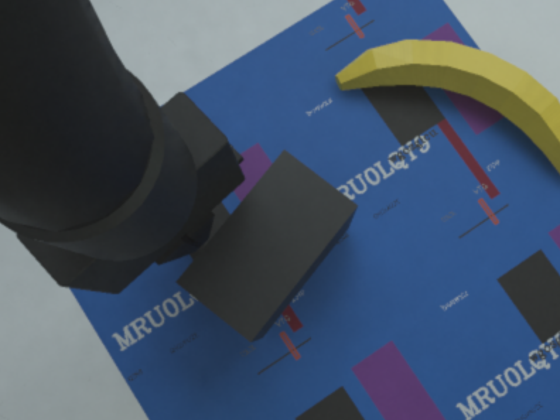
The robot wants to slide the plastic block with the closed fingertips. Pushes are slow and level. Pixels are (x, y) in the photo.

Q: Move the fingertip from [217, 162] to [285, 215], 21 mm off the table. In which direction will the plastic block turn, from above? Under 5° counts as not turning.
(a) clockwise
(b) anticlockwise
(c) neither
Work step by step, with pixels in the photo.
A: In the photo, it goes mostly right.
The center of mass is at [272, 251].
The push's line passes above the center of mass.
Pushing right, above the center of mass, turns it clockwise.
Answer: a
